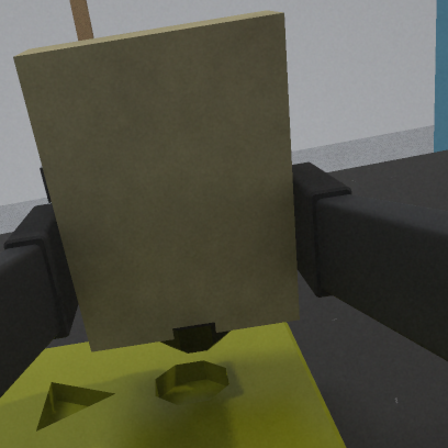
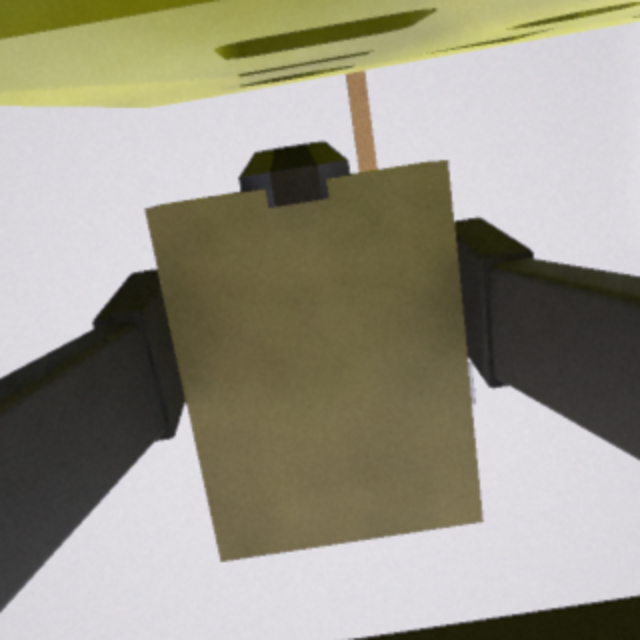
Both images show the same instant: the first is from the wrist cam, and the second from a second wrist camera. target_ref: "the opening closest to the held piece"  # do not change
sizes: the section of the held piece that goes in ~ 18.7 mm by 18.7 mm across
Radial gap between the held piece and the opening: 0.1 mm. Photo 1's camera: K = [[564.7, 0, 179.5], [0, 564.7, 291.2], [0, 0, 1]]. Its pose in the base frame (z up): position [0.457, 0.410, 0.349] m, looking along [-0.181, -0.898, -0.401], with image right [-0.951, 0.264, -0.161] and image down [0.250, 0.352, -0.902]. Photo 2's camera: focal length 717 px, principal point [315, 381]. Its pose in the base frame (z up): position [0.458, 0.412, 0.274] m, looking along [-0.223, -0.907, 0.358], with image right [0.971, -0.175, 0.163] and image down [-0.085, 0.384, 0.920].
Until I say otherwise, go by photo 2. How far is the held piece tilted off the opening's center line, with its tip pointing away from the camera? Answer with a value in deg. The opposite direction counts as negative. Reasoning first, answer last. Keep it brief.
If it were straight, the held piece would be seen about 93° from end-on
It's seen about 88° from end-on
Its tail end leans 93 - 88 = 5° towards the camera, so its tip points away from the camera
Answer: 5
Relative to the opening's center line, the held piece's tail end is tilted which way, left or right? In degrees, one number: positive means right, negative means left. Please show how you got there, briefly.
Tip at [289, 146]
50 mm back along its center line: [332, 419]
If it were straight, that would be at [334, 411]
The difference has a component of 3.3 px left
At about 5.18 px/mm, that's 3.3 / 5.18 = 0.6 mm
Its tail end leans asin(0.6 / 50) = 1° that way, so its tip points right
Answer: -1
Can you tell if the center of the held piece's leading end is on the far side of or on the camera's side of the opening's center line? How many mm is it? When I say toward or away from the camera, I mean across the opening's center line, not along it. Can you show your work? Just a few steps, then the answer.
Photo 2: tip at [289, 146], opening at [296, 76]
Photo 1: tip at [195, 338], opening at [191, 381]
Let g be the gap along the axis, d the offset away from photo 2's camera, and s the offset to the right in photo 2
s ≈ -3.0 mm
In photo 2 it looks 10.7 mm out along the axis: 1.0 g + 0.03 d = 10.7
In photo 1 it looks 10.4 mm out along the axis: 0.84 g + 0.54 d + 0.01 s = 10.4
Solving: g = 10.6 mm, d = 2.8 mm
Answer: far side, 2.8 mm
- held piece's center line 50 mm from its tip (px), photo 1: [165, 143]
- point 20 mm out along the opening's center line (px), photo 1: [178, 312]
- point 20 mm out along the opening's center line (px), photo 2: [316, 201]
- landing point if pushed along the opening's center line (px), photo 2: [278, 80]
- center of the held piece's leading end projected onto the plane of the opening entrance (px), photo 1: [201, 373]
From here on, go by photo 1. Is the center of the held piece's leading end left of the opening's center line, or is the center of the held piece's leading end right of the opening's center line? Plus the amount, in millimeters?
right, 3.0 mm
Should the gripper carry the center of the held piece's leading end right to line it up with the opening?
no
